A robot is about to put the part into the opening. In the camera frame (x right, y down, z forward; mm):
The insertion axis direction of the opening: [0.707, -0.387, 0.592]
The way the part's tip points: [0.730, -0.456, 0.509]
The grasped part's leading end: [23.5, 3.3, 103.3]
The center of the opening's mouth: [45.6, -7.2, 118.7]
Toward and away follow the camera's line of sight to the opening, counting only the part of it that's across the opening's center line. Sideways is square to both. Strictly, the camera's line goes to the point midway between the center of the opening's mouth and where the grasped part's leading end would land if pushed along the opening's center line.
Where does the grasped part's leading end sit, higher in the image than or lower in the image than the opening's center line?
higher
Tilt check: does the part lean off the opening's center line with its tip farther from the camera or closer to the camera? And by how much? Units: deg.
closer, 6 degrees
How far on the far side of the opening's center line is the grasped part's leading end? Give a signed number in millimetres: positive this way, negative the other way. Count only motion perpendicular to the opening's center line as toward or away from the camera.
2
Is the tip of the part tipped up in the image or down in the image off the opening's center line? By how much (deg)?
up, 2 degrees
